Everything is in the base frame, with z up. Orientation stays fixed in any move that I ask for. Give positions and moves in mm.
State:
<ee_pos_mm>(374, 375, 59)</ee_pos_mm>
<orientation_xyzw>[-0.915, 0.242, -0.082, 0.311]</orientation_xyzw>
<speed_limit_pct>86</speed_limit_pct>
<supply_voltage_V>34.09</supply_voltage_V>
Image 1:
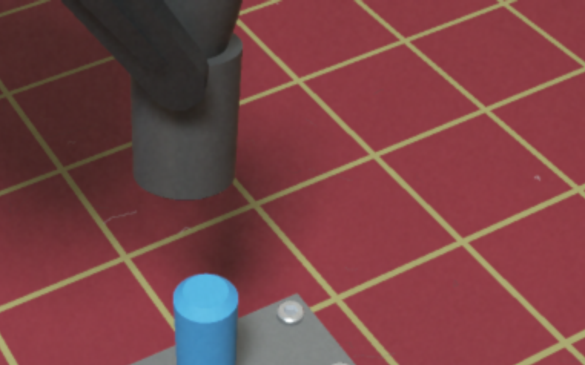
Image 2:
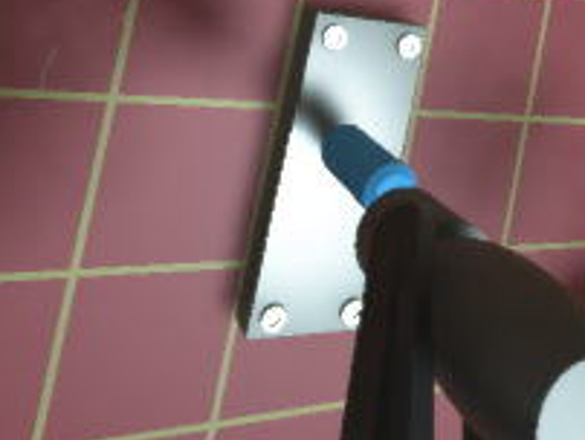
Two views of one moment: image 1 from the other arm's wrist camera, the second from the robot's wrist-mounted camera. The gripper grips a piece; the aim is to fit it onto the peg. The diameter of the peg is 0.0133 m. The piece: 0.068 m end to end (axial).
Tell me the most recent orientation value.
[-0.915, 0.242, -0.082, 0.311]

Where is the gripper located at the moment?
(374, 375, 59)
